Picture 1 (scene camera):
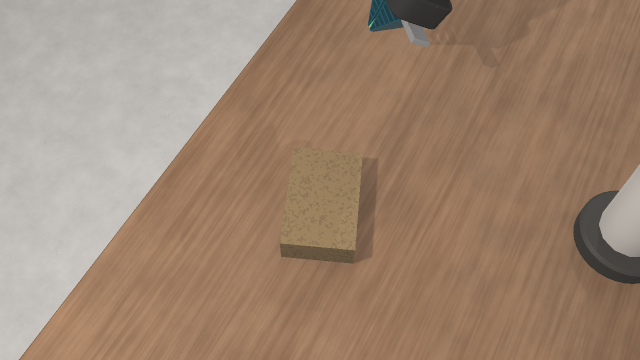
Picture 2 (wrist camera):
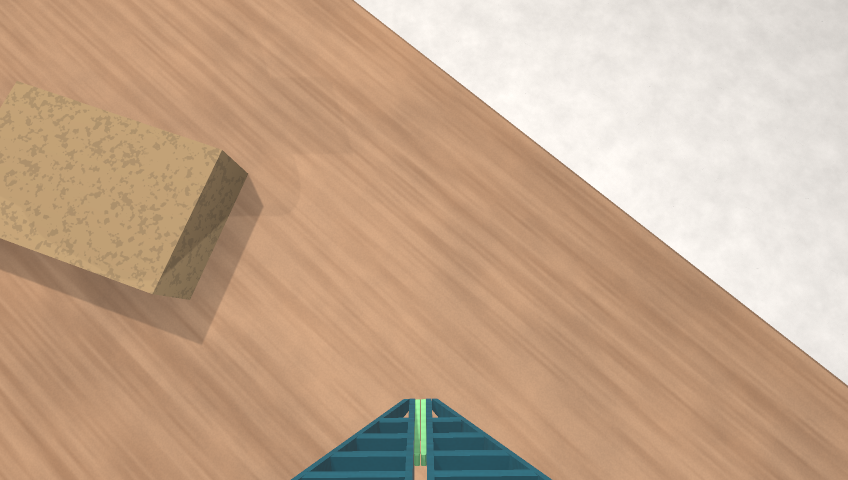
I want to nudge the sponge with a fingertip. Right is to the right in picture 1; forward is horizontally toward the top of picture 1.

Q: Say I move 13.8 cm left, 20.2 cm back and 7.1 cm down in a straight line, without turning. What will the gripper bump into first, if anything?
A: Nothing
